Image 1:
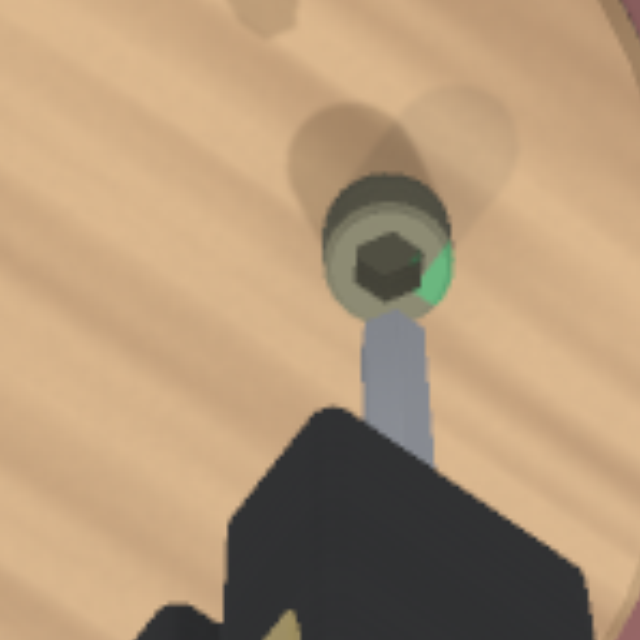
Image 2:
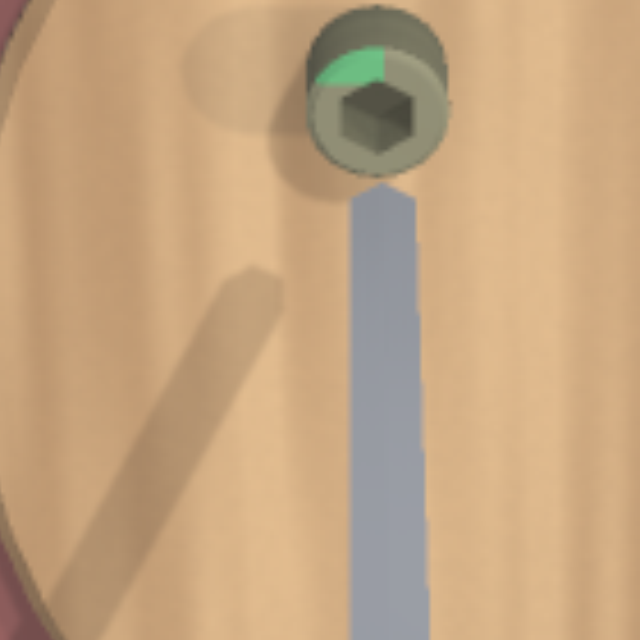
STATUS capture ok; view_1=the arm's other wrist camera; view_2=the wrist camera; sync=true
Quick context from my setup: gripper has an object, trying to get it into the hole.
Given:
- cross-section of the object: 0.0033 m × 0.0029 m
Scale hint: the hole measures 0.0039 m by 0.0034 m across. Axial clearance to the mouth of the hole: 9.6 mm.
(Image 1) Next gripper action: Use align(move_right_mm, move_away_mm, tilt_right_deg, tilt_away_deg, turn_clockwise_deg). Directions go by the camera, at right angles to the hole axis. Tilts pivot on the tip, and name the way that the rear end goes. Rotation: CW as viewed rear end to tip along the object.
align(0.0, -0.2, 0, 0, 0)
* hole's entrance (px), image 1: (388, 267)
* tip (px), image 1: (392, 339)
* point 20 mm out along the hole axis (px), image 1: (397, 418)
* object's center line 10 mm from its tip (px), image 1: (396, 418)
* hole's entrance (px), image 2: (377, 116)
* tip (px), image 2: (382, 213)
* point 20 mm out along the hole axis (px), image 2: (381, 334)
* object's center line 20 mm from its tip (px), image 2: (386, 457)
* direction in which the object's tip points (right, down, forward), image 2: [-0.01, -0.36, 0.93]
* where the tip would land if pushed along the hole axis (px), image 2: (380, 115)
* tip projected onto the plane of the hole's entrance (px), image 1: (388, 270)
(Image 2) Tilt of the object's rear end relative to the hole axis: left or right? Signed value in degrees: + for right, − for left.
0
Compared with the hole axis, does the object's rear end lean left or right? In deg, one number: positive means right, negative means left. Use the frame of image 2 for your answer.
0
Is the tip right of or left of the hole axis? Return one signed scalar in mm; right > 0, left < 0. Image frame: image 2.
+0.1
